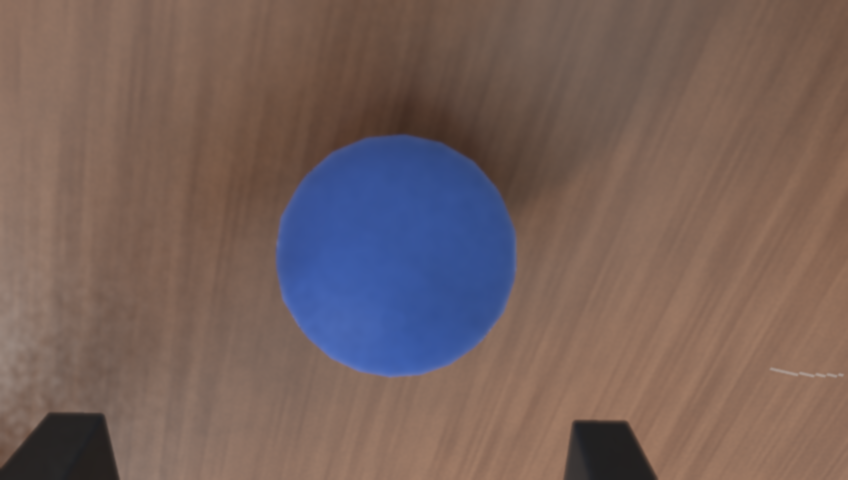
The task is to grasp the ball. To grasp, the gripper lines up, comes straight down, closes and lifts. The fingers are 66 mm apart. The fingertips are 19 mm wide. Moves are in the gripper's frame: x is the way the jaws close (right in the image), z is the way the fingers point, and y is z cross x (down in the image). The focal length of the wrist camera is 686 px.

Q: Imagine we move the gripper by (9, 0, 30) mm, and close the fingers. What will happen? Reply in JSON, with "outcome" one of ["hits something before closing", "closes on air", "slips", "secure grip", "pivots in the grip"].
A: {"outcome": "slips"}

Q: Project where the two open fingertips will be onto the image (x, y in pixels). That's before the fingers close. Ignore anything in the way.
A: (228, 347) and (581, 353)

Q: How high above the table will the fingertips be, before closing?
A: 16 mm

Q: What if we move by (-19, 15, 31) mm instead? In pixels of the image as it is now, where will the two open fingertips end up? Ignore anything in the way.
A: (94, 402) and (430, 407)

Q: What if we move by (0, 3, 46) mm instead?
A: (205, 310) and (522, 316)
